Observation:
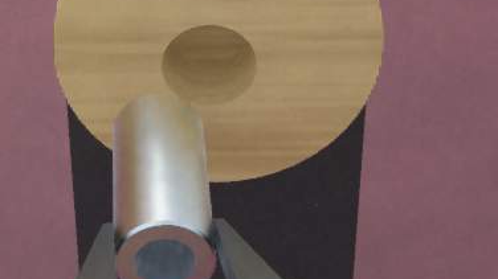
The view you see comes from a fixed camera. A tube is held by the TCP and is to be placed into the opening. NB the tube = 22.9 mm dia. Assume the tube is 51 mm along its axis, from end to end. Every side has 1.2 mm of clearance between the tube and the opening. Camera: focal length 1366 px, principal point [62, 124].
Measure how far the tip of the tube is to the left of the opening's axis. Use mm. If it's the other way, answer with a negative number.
13.0

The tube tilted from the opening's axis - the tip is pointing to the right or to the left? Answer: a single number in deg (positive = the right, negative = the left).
-3

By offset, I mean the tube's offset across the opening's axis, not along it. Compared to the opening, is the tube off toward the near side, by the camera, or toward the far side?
Toward the far side, 3.9 mm.

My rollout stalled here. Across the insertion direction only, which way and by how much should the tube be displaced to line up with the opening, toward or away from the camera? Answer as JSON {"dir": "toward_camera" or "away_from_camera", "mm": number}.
{"dir": "toward_camera", "mm": 3.9}

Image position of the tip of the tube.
[157, 131]

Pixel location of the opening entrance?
[209, 66]

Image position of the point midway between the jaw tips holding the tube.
[163, 230]

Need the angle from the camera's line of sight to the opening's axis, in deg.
32 degrees

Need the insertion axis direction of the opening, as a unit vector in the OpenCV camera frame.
[0.08, -0.56, 0.82]

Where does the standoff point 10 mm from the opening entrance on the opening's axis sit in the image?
[209, 86]

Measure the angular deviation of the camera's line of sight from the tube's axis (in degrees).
35 degrees

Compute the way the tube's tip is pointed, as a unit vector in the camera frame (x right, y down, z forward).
[0.03, -0.56, 0.82]

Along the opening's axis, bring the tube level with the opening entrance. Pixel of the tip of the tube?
[159, 78]
